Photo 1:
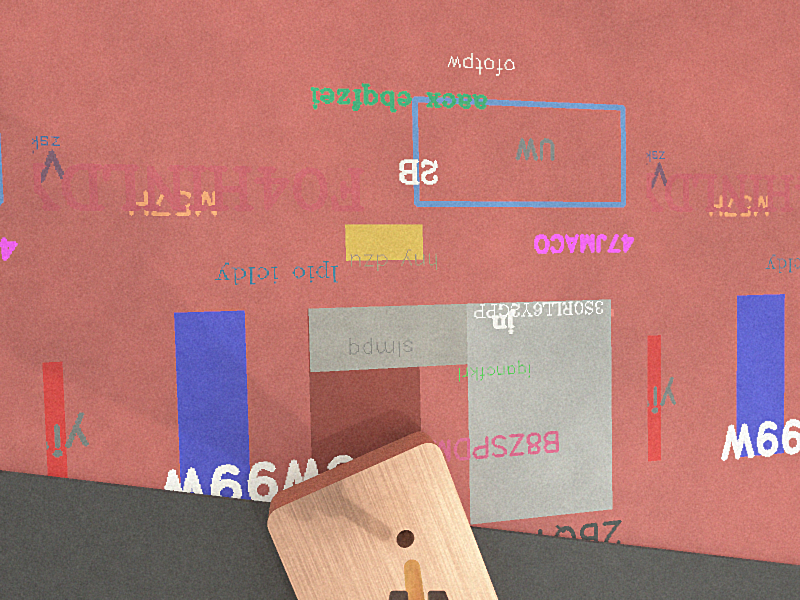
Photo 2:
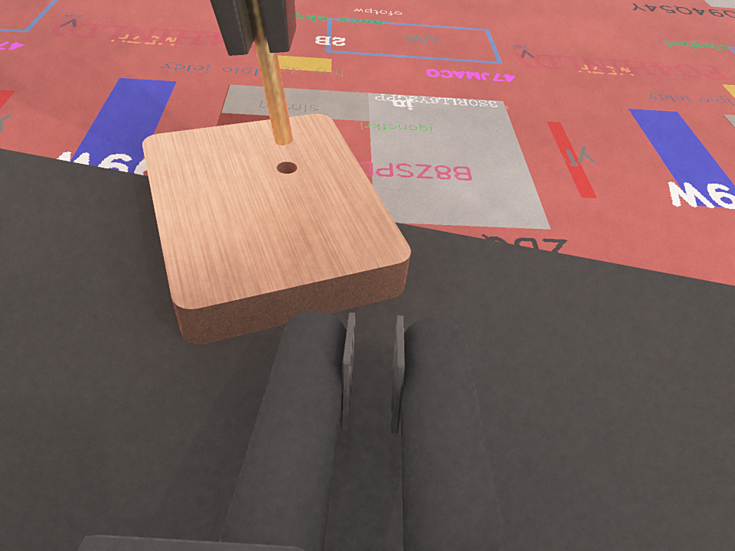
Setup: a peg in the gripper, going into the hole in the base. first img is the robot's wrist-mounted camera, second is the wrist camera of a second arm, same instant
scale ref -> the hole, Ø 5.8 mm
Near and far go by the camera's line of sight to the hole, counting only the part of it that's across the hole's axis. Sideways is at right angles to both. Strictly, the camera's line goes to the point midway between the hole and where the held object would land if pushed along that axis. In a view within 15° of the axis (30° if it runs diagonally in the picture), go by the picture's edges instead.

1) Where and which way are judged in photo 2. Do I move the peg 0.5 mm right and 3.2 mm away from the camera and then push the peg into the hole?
Not yet. Swing the peg's back end 8° right and 5° toward the camera, pivoting on its tip. Then make that move, and guide it straight in.
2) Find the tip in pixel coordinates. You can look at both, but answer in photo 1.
(411, 567)
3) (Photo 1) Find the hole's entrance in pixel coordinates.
(405, 538)
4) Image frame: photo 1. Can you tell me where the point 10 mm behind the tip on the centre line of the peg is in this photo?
(413, 585)
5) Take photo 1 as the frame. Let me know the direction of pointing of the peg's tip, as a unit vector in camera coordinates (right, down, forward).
[-0.03, 0.03, 1.00]
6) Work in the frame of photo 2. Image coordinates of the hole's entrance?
(286, 167)
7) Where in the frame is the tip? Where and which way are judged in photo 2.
(284, 140)
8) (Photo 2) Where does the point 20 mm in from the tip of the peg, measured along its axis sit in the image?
(269, 66)
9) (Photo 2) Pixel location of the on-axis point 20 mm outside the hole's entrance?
(284, 103)
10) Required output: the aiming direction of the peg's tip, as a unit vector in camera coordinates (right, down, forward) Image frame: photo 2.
[0.07, 0.74, 0.67]
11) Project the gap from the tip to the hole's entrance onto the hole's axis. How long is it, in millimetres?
11.0 mm
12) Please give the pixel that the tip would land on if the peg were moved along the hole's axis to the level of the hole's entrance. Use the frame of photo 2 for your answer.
(285, 174)
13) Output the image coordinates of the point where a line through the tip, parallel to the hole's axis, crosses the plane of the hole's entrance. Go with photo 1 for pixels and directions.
(405, 549)
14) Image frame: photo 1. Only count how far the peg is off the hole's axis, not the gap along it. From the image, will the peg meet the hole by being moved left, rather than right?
No
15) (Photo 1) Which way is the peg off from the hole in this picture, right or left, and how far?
Left, 1.2 mm
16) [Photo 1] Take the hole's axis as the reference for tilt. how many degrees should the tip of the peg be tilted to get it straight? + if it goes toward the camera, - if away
+6°
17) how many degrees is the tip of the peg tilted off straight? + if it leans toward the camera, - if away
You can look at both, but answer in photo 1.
-6°
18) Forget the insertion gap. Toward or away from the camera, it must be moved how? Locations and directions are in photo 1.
Toward the camera
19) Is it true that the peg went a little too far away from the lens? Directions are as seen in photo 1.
Yes
